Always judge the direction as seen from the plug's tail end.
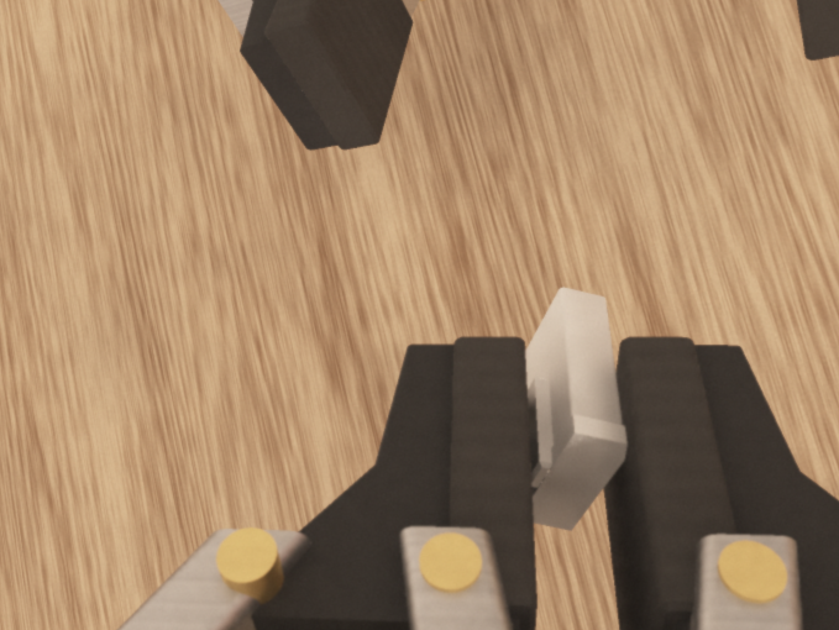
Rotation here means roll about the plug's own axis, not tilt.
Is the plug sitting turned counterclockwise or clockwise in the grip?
clockwise

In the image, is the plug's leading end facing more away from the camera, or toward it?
away

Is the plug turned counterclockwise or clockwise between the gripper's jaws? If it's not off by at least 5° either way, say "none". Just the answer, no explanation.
clockwise
